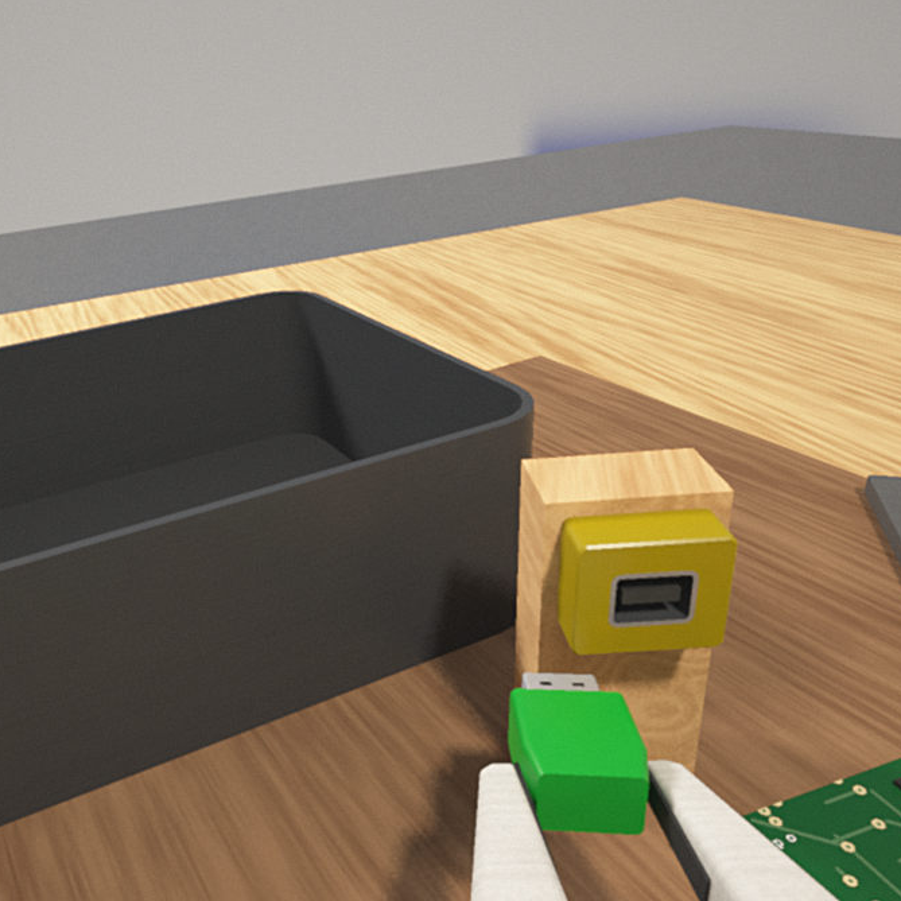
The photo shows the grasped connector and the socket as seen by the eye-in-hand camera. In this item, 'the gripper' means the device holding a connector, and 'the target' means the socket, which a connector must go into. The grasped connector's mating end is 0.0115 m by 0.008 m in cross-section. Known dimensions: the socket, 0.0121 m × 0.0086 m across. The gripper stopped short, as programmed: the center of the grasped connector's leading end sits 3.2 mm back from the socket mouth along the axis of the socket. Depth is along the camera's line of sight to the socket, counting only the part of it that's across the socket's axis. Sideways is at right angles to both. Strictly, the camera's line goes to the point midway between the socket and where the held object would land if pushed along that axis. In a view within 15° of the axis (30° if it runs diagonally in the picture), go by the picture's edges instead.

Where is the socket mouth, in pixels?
(653, 599)

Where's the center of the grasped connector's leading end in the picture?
(557, 694)

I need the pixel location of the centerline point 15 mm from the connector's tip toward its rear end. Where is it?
(574, 750)

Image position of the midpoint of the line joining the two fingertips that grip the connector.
(578, 772)

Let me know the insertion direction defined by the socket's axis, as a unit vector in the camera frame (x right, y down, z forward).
[0.02, -0.42, 0.91]

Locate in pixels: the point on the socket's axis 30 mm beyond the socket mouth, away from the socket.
(737, 733)

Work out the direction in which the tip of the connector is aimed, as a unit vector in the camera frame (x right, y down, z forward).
[0.13, -0.29, 0.95]

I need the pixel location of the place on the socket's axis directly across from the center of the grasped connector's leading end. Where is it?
(660, 611)

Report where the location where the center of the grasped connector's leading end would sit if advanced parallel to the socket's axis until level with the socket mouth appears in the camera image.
(551, 681)

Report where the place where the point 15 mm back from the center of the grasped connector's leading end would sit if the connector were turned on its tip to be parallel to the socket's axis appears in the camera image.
(584, 761)

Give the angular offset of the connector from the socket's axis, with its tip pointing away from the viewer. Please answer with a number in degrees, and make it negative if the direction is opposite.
9.7

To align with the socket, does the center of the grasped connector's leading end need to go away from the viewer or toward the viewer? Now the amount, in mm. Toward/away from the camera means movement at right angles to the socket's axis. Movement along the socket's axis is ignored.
8 mm toward

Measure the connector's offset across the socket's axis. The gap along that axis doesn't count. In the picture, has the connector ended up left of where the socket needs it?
Yes

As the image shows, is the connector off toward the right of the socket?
No

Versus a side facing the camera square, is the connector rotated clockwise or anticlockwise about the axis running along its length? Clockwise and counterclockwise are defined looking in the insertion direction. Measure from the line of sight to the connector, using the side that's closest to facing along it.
Clockwise

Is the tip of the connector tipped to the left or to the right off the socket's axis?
Right

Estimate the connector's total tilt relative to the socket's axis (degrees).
9.9
